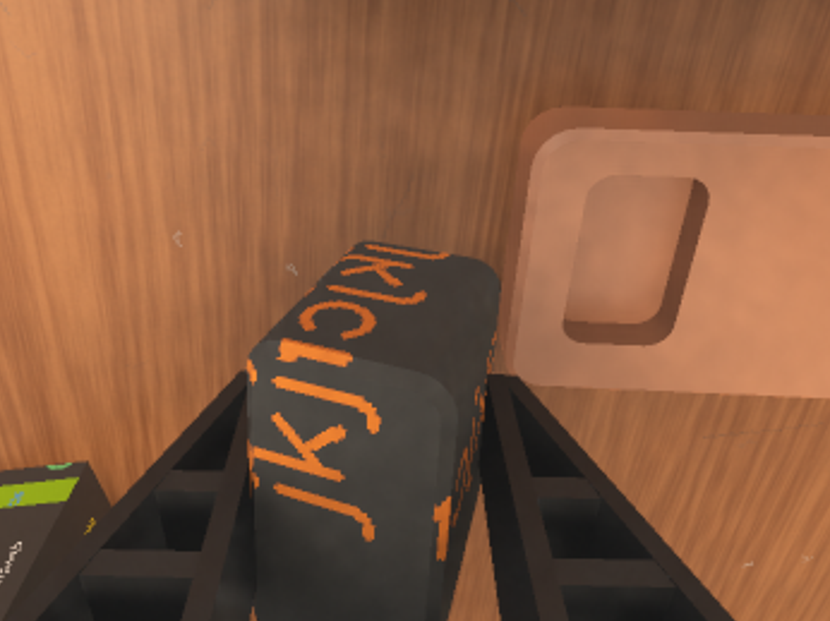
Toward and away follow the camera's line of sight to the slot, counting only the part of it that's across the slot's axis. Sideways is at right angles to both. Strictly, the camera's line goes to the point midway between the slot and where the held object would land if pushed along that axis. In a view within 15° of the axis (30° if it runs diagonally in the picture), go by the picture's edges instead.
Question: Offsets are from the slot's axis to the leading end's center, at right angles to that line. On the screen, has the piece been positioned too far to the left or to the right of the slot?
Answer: It has been positioned too far to the left.

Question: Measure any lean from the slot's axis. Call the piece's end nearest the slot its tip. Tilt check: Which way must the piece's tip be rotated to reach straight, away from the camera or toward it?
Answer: The tip must be rotated 14.2° toward the camera.

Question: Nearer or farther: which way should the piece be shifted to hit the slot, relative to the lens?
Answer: Farther

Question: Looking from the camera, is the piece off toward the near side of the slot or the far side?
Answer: Near side

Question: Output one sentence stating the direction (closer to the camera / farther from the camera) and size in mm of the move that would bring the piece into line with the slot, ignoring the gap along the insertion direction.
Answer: Move it 20 mm farther from the camera.

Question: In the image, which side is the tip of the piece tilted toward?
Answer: Right
